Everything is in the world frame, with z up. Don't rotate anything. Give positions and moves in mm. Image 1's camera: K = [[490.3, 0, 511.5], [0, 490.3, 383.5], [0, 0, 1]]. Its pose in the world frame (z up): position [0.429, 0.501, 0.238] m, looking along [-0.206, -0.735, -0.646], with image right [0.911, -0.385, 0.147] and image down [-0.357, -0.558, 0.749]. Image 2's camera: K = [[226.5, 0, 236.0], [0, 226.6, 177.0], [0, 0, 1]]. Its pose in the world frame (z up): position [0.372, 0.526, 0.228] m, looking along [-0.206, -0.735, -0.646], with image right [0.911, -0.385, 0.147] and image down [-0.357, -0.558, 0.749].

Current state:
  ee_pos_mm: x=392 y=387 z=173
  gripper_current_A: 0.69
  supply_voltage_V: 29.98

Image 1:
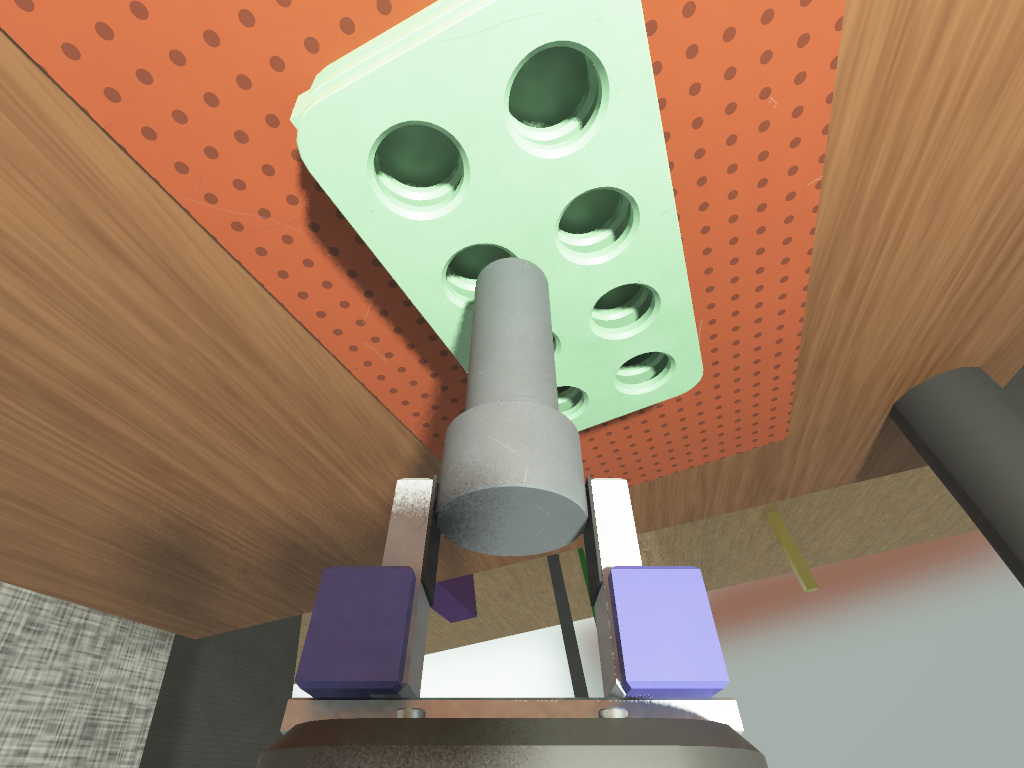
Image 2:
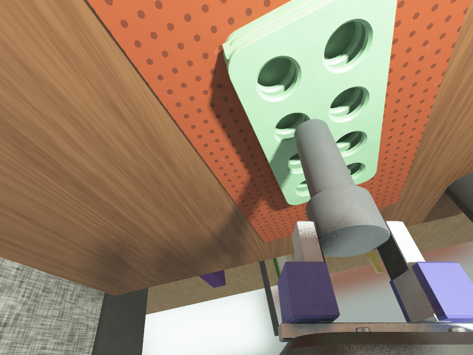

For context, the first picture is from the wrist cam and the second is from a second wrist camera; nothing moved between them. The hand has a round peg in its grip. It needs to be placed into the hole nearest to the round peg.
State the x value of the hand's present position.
392 mm
